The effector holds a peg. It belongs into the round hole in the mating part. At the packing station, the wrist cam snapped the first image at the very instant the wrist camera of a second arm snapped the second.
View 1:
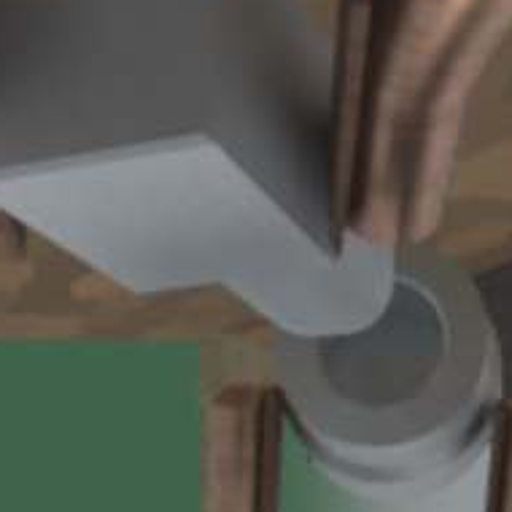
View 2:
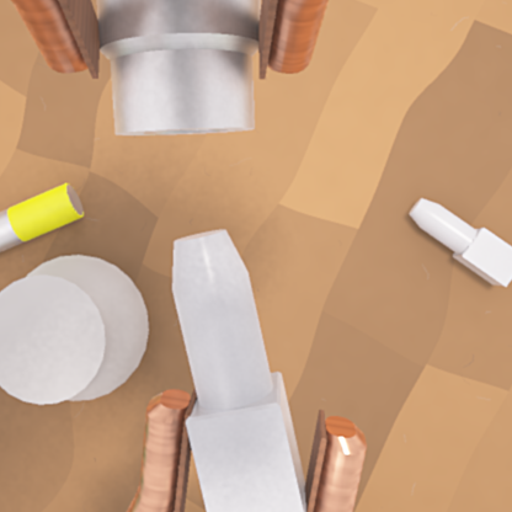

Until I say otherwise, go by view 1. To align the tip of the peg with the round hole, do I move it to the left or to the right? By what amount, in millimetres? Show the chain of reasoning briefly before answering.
Tip at (346, 286), round hole at (379, 340)
Gap along the axis ≈ 17.7 mm
Pushed straight in, it lands at (364, 340)
Its miss has a component of 14.4 px to the left
Scale that way ≈ 9.34 px/mm
Offset = 14.4 / 9.34 = 1.5 mm
Final answer: 1.5 mm right

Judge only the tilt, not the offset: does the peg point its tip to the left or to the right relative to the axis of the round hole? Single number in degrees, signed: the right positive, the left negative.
11

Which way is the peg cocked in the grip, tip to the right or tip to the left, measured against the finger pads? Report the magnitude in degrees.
20 deg right

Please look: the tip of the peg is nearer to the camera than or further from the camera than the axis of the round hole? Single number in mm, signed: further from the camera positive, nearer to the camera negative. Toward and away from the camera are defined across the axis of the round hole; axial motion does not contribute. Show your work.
View 1: tip at (346, 286), round hole at (379, 340)
View 2: tip at (199, 235), round hole at (185, 131)
Let g be the gap along the axis, d the offset away from view 1's camera, and s the offset to the right in view 1
s ≈ -1.5 mm
In view 1 it looks 5.7 mm out along the axis: 0.3 g + 0.95 d + 0.02 s = 5.7
In view 2 it looks 17.6 mm out along the axis: 1.0 g + 0.03 d + 0.02 s = 17.6
Solving: g = 17.6 mm, d = 0.5 mm
Final answer: 0.5

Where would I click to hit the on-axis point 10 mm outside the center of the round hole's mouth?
(370, 311)

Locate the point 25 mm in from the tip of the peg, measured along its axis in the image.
(252, 194)

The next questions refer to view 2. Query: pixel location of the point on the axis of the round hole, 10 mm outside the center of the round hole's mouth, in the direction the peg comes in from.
(188, 191)

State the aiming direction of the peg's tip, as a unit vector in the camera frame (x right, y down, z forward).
[-0.22, -0.97, -0.10]

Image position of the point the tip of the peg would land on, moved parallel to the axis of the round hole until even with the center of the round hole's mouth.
(195, 131)
